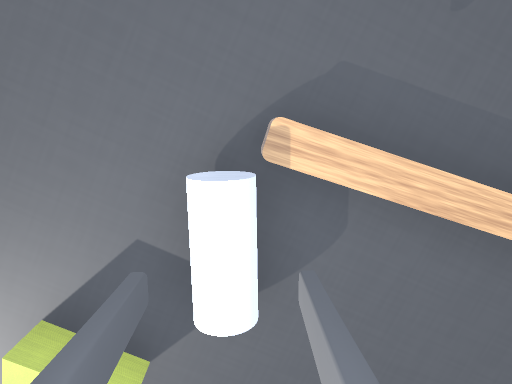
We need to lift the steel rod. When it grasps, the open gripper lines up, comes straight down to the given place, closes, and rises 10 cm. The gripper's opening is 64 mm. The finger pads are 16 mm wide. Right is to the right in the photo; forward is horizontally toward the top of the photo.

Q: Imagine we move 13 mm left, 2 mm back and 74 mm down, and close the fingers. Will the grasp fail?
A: No.
